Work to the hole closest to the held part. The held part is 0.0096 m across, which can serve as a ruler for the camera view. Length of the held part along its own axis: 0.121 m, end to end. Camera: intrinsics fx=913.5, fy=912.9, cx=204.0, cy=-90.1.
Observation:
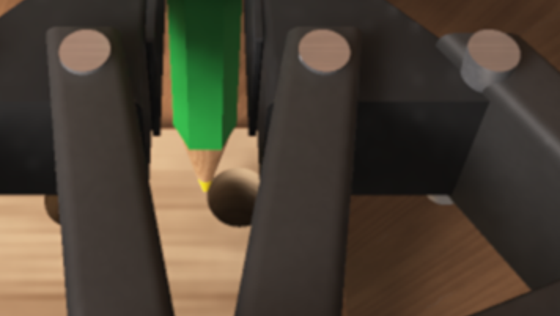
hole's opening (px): (238,196)
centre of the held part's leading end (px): (205,189)
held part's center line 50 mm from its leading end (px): (204,6)
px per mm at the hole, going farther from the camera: 5.5
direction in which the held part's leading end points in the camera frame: [0.00, 0.69, 0.73]
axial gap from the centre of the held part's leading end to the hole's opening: 2.8 mm
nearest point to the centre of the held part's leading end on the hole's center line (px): (239,189)
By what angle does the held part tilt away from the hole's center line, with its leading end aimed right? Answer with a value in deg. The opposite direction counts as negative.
0
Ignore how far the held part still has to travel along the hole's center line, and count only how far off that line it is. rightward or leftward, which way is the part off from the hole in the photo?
leftward
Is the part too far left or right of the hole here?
left
